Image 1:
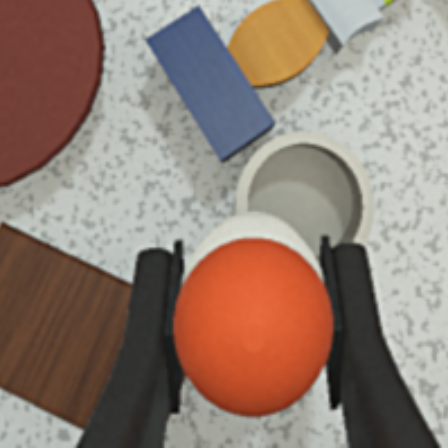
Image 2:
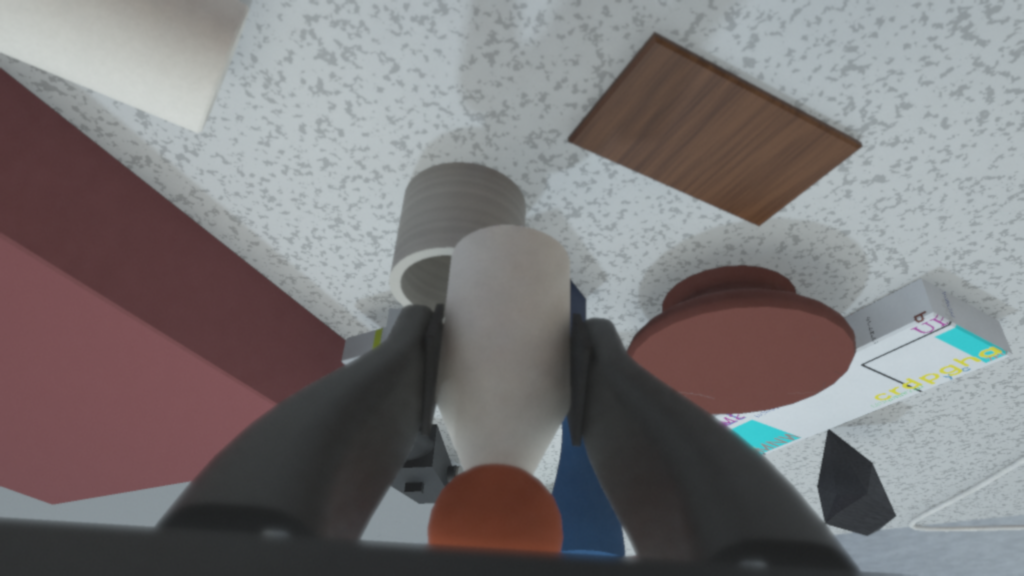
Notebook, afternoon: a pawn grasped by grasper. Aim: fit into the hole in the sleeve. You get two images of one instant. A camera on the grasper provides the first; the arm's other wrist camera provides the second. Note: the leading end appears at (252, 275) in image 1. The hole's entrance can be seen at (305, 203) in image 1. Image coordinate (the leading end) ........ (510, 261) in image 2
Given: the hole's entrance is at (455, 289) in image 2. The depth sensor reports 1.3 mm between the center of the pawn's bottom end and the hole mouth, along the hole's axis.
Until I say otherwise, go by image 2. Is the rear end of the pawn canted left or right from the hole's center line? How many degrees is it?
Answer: 0 deg

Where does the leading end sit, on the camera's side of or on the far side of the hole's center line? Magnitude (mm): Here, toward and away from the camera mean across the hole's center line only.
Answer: Camera's side, 12.6 mm

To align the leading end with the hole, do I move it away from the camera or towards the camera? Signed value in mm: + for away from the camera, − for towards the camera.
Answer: 12.6

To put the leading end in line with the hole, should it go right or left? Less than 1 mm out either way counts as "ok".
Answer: Left
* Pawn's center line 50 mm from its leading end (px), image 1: (253, 321)
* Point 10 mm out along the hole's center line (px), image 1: (308, 205)
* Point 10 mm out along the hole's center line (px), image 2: (451, 330)
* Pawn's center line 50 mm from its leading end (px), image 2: (495, 525)
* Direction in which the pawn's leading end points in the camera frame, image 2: [0.04, -0.81, 0.58]
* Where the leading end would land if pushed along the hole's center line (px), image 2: (511, 256)
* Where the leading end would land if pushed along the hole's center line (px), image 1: (252, 274)

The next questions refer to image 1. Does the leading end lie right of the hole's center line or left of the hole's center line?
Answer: Left
